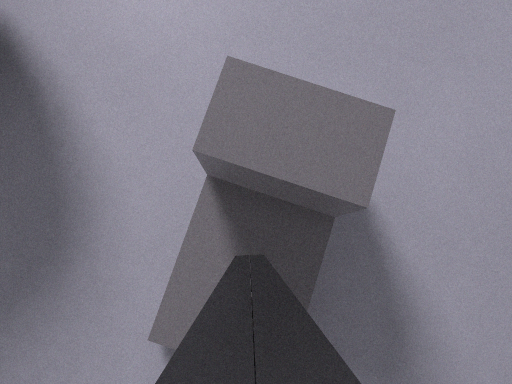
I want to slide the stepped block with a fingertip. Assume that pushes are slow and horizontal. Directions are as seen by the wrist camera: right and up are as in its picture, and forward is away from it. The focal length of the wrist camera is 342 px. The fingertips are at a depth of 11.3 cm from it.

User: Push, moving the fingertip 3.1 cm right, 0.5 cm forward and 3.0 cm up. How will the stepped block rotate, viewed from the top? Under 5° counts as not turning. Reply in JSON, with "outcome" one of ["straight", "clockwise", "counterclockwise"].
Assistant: {"outcome": "counterclockwise"}

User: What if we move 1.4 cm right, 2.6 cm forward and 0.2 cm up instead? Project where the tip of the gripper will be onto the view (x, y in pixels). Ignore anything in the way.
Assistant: (284, 245)

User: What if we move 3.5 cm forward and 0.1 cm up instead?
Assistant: (251, 243)

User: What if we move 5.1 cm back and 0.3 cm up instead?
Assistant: (244, 306)

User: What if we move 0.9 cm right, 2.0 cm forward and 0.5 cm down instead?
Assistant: (275, 266)

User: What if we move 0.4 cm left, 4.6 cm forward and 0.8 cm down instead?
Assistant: (243, 259)

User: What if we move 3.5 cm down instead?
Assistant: (249, 368)

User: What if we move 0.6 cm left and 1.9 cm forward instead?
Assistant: (234, 253)
